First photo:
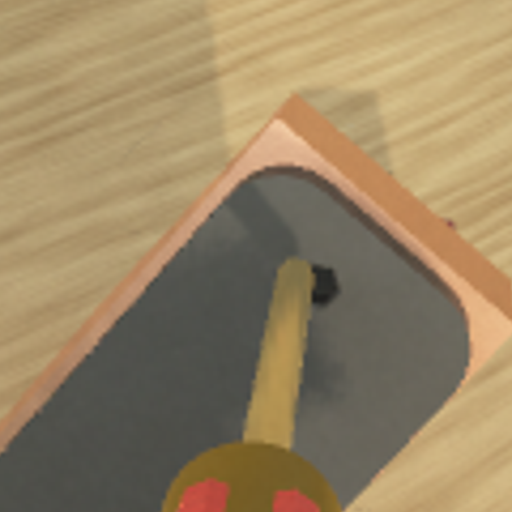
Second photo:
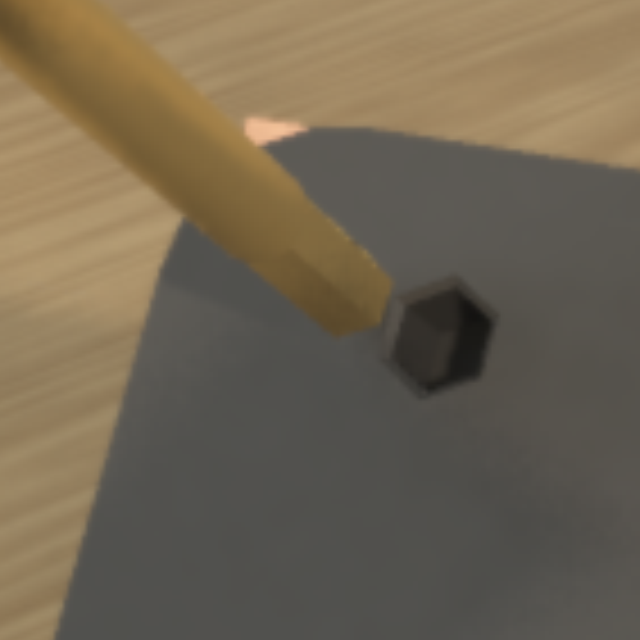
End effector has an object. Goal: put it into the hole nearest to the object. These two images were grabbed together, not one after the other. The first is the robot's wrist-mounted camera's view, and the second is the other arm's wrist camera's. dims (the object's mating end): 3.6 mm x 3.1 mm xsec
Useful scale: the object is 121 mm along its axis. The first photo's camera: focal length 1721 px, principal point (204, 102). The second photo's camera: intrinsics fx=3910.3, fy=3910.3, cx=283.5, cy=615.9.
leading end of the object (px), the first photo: (296, 273)
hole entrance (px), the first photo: (316, 286)
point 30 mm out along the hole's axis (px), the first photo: (288, 376)
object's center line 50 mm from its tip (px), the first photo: (261, 473)
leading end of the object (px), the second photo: (351, 295)
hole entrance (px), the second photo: (438, 336)
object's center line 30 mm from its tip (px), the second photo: (36, 18)
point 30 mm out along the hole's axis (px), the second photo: (100, 61)
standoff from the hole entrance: 2.9 mm
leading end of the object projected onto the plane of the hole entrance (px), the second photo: (379, 317)
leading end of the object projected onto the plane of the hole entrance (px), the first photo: (298, 266)
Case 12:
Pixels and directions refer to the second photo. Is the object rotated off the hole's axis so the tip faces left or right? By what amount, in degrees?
left, 3 degrees
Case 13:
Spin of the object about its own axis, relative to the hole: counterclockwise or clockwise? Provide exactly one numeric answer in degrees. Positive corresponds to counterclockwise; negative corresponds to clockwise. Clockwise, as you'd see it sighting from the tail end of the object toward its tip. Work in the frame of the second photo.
-3
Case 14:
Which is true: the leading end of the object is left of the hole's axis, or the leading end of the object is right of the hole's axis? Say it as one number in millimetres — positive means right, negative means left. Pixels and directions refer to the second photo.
-2.4
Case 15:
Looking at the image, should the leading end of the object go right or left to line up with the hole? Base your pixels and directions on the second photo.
right
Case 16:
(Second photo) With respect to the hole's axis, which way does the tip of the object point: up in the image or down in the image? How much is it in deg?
up, 1 degree
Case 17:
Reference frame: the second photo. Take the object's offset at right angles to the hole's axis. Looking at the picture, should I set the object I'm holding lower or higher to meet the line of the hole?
lower
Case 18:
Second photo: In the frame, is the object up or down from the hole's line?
It's up from the line in the frame.
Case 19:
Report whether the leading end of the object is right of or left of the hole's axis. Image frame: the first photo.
left
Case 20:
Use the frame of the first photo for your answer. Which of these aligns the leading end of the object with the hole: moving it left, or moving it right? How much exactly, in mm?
right, 1.8 mm
